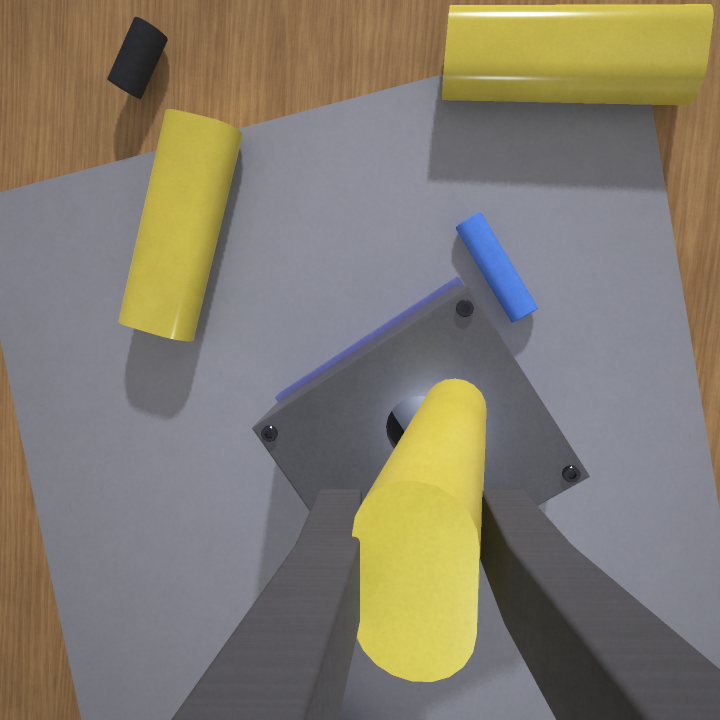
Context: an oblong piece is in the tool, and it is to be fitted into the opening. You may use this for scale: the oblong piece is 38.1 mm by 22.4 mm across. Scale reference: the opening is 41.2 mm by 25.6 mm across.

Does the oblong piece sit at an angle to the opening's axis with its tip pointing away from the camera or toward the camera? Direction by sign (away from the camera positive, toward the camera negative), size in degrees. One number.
+3
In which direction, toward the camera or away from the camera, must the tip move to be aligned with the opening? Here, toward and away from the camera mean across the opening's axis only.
away
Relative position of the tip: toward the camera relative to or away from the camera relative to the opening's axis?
toward
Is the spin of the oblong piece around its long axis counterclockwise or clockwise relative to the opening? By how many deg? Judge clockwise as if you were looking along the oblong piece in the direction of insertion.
clockwise, 34°
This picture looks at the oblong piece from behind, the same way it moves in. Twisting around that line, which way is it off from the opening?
Clockwise.
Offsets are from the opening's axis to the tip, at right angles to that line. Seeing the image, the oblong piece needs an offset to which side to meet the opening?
The left
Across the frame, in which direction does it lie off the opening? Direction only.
right
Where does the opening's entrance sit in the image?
[430, 445]
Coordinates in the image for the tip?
[454, 430]
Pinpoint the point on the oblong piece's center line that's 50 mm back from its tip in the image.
[441, 478]
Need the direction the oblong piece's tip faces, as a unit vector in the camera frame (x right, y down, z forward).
[0.24, -0.14, 0.96]
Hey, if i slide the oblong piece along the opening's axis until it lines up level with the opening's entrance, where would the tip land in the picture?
[452, 423]
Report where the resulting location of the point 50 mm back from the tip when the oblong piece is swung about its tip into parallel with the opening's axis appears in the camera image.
[469, 484]
